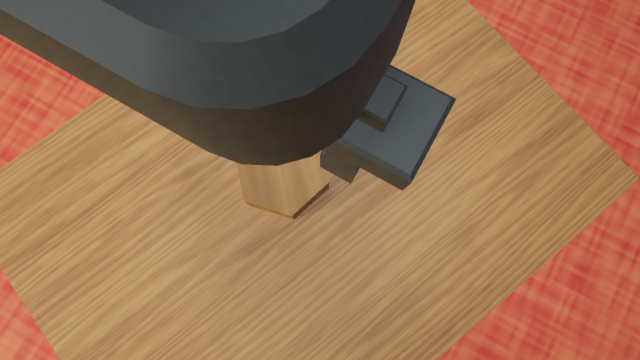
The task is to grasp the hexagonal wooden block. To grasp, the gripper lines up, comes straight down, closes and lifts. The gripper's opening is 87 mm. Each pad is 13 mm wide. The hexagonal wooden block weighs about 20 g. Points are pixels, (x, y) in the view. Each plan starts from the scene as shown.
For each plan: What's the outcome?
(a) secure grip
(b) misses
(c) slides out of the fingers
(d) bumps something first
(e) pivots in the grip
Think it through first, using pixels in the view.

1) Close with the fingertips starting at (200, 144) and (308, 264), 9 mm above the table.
Way in: clear.
The fingers overlap it by 10 mm from their tips.
They meet a corner or a slope.
That's too steep for friction to hold.
Answer: c

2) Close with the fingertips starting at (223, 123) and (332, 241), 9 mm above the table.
Way in: clear.
The fingers overlap it by 10 mm from their tips.
Width at the pads: 43 mm
Once gripped, the pads press on it head-on.
Weight: about 20 g
Center of mass: (283, 171), 6 mm horizontally from the middle of where it's gripped
The pads can hold that.
Answer: a
